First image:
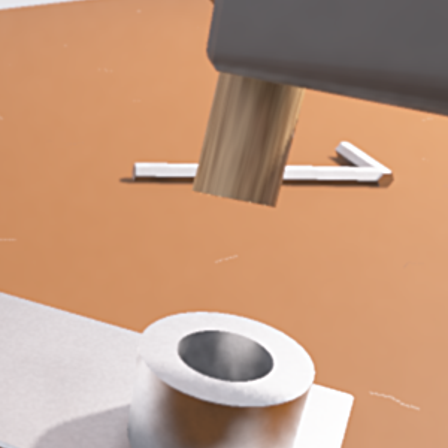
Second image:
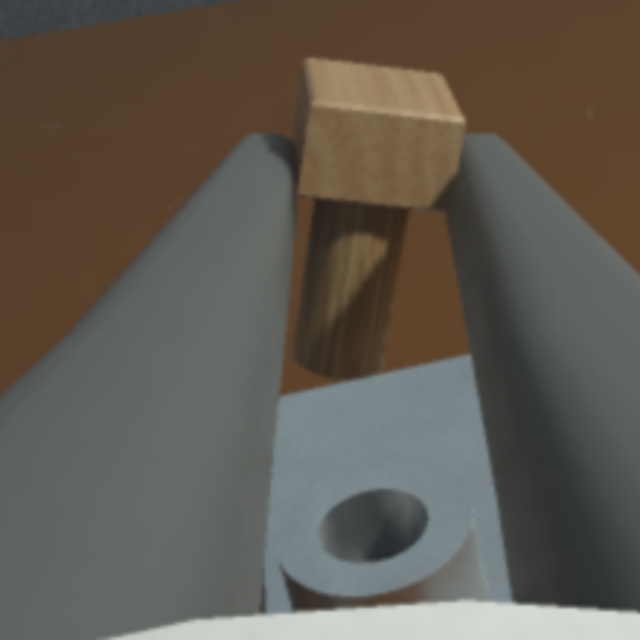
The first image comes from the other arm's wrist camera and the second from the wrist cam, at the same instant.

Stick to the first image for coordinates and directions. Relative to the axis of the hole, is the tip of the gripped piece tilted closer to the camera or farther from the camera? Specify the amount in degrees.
Closer, 20°

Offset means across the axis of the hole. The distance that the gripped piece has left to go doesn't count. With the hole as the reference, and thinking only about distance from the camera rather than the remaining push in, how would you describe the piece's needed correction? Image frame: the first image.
Closer to the camera

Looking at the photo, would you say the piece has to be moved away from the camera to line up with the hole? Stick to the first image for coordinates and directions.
No

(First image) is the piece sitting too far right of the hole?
no
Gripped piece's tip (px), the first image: x=233, y=199
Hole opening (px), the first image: x=225, y=354
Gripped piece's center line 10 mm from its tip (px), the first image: x=251, y=125
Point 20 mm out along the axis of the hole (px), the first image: x=250, y=232
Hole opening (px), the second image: x=373, y=524
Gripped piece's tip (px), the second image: x=336, y=356
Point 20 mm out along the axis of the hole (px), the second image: x=343, y=397
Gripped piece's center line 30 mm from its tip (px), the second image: x=373, y=132
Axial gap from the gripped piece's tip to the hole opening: 24.0 mm
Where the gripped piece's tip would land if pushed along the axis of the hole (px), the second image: x=372, y=509
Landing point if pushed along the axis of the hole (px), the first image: x=204, y=347
